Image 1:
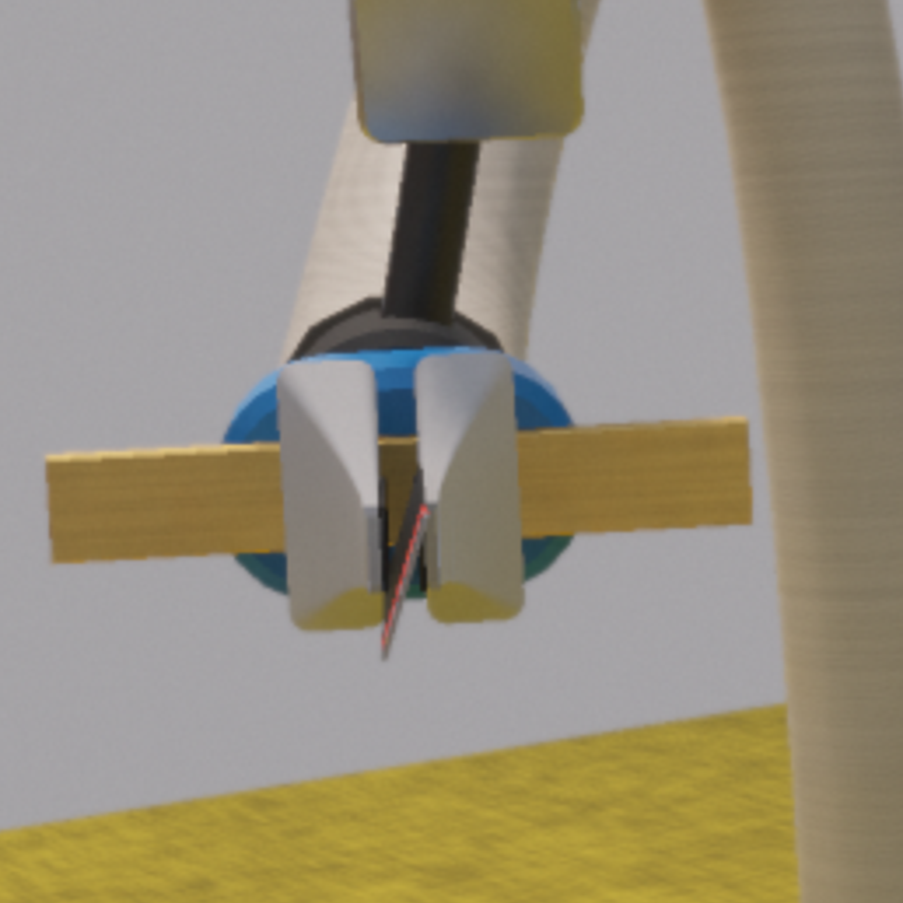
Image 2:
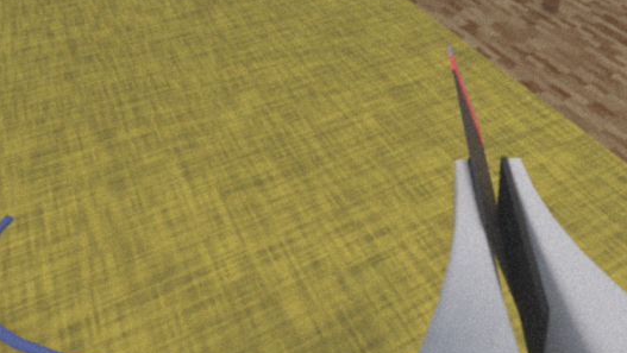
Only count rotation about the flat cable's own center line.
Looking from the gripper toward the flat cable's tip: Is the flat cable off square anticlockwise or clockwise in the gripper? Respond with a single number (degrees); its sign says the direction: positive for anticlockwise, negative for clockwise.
19
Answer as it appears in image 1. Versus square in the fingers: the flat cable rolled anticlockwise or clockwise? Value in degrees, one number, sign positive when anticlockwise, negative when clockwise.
-19
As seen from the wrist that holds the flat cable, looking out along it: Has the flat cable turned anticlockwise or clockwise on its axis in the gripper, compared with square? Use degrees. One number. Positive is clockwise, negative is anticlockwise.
-19
